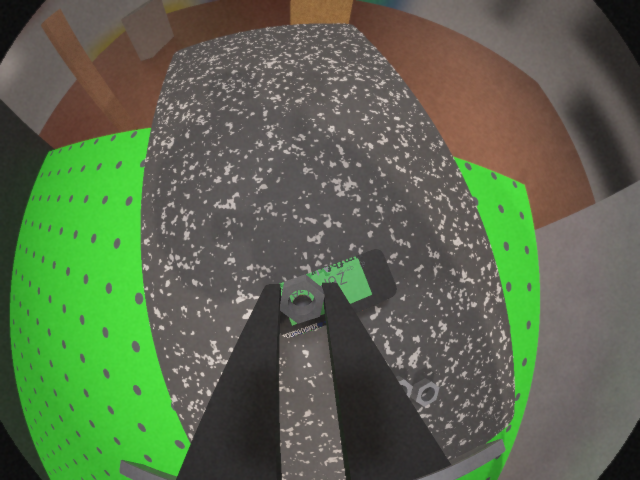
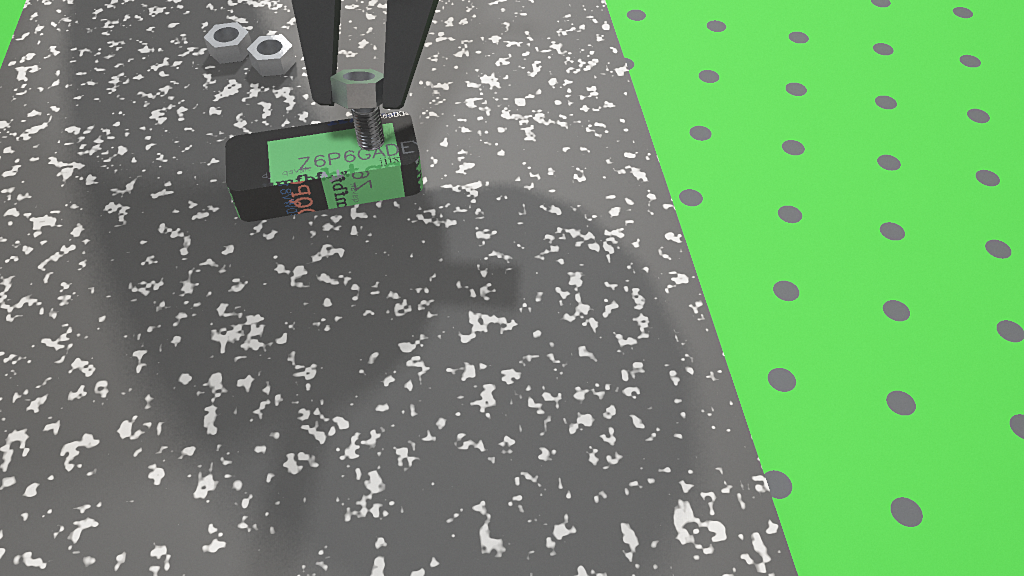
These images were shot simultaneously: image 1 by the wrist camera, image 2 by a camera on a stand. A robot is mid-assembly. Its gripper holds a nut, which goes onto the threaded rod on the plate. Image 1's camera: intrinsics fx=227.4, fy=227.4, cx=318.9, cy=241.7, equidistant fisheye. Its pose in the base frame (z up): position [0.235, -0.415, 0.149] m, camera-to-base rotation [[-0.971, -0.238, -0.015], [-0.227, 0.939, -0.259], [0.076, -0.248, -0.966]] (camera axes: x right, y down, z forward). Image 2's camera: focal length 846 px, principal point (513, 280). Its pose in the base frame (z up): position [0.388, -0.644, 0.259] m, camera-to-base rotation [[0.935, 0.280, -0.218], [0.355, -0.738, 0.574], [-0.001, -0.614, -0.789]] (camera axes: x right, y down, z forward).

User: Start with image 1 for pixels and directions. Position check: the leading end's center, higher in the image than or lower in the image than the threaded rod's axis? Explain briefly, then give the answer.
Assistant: Leading end at (301, 294), threaded rod at (302, 305)
Gap along the axis ≈ 6.3 mm
Pushed straight on, it lands at (301, 295)
Its miss has a component of 10.2 px toward the top of the picture
Scale that way ≈ 1.88 px/mm
Offset = 10.2 / 1.88 = 5.4 mm
So: Higher
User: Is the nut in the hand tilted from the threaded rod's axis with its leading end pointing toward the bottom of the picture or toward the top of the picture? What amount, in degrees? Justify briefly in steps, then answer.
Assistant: Leading end at (301, 294)
10 mm back along its center line: (301, 302)
If it were straight, that would be at (301, 294)
The difference has a component of 8.1 px toward the bottom of the picture
At about 2.17 px/mm, that's 8.1 / 2.17 = 3.7 mm
Its rear end leans asin(3.7 / 10) = 22° that way, so its leading end points toward the top of the picture
So: 22° up
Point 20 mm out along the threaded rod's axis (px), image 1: (302, 306)
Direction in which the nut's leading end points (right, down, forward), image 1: [-0.08, -0.13, 0.99]
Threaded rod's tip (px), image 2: (364, 104)
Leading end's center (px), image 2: (360, 101)
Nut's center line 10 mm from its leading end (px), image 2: (359, 76)
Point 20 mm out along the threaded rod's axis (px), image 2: (357, 64)
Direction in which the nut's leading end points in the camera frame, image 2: [-0.04, 0.86, 0.50]
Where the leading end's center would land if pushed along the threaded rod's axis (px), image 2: (362, 113)
